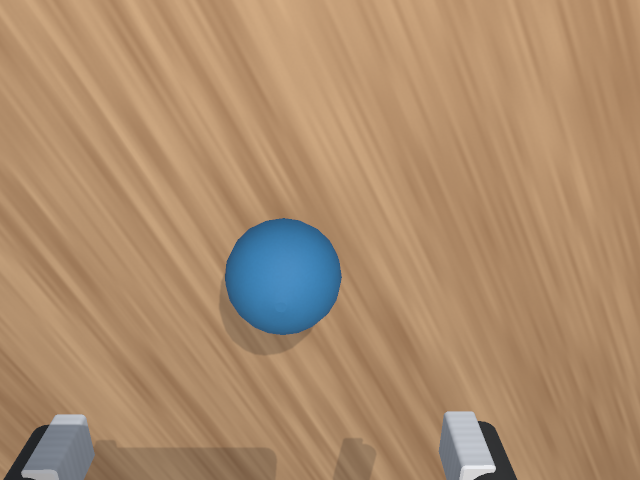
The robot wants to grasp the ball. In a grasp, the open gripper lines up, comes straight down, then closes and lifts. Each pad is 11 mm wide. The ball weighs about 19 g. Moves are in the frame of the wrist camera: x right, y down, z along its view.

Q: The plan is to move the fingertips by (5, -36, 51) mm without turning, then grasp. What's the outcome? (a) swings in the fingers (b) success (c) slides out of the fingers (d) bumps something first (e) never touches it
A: b
